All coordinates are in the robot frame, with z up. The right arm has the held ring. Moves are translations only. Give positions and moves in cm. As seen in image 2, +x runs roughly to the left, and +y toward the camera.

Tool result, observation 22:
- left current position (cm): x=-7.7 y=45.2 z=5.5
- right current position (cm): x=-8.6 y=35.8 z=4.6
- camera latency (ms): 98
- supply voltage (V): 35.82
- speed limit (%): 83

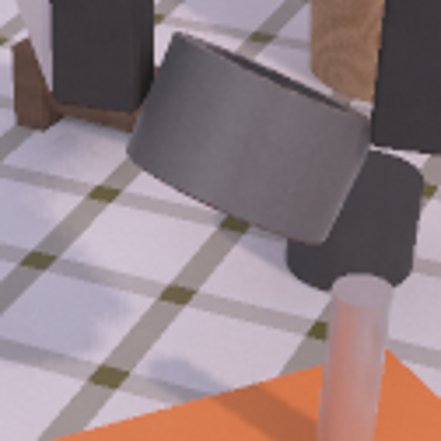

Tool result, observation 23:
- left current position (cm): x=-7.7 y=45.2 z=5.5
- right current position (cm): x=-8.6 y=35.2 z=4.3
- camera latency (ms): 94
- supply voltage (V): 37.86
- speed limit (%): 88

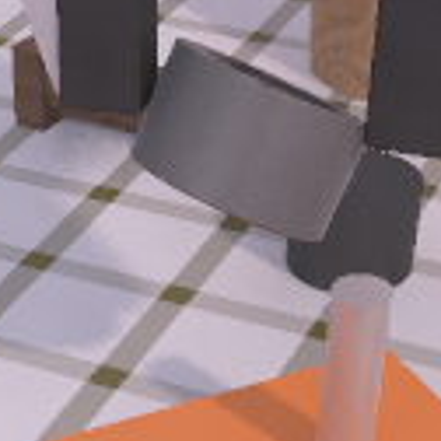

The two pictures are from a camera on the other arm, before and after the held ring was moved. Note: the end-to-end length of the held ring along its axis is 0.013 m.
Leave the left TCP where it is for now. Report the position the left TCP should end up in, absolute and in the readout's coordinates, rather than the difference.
x=-7.7 y=45.2 z=5.5
